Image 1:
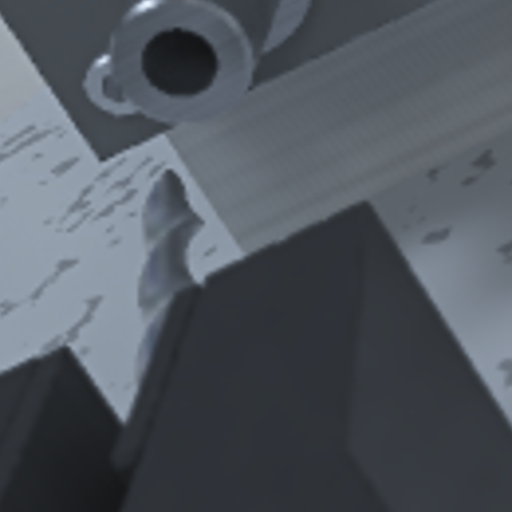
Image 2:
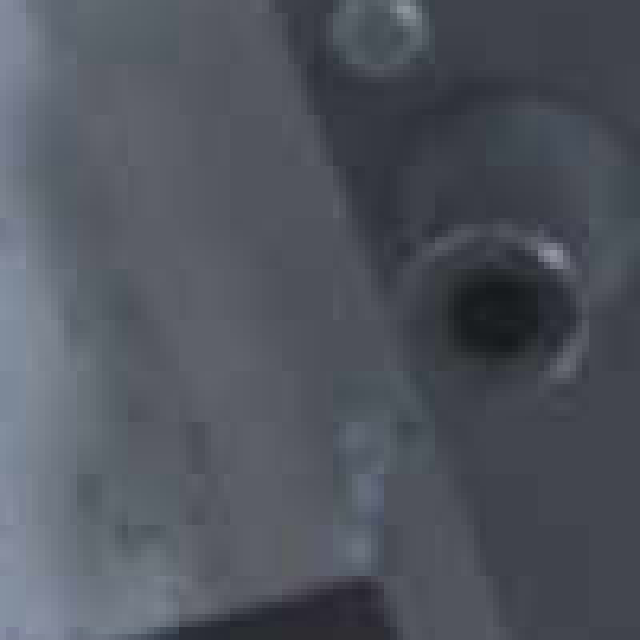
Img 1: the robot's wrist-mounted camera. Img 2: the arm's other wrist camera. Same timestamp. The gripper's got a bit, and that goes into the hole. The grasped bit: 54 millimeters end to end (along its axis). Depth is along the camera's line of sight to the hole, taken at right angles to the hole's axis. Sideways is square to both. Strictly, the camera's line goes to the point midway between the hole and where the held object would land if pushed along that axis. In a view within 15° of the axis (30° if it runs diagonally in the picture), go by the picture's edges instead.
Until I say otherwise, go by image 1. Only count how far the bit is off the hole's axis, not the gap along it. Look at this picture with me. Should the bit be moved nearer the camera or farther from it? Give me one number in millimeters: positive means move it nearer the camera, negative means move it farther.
+3 mm
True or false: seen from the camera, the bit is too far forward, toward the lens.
False
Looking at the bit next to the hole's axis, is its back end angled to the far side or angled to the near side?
Near side
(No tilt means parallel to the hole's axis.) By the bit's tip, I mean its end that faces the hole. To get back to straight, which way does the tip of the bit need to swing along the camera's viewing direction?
Toward the camera
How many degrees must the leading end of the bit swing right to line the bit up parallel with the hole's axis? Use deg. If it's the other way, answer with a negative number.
+8
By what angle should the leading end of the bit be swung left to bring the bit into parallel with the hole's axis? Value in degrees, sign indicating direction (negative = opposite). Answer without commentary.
-8
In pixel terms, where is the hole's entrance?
(179, 63)
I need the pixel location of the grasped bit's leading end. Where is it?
(173, 196)
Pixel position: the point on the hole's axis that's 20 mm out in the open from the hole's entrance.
(113, 211)
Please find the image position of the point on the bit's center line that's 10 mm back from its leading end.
(172, 265)
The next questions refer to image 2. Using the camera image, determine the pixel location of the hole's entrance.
(492, 316)
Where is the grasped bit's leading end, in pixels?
(382, 429)
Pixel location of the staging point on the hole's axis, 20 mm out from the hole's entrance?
(439, 492)
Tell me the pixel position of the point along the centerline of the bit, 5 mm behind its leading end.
(372, 494)
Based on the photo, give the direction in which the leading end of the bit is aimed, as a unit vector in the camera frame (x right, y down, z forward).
[-0.07, -0.52, 0.85]
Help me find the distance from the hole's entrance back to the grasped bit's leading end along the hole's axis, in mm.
12
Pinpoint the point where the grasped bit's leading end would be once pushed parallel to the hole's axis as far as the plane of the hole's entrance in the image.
(417, 332)
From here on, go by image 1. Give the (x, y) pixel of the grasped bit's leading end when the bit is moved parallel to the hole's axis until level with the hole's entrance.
(207, 112)
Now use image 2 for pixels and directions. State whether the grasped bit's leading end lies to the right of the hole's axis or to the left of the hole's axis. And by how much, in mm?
3 mm left
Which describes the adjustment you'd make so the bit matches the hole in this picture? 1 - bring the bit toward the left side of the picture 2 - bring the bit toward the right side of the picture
2
